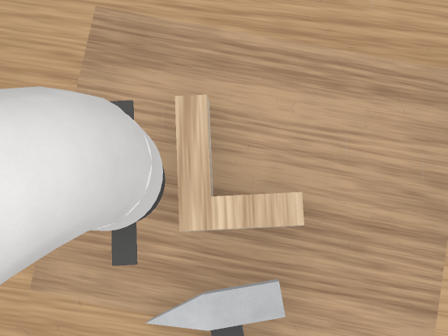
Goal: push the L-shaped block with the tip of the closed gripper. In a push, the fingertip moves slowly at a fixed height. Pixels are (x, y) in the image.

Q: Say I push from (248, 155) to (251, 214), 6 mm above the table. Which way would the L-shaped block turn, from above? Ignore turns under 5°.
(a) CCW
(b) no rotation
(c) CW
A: c
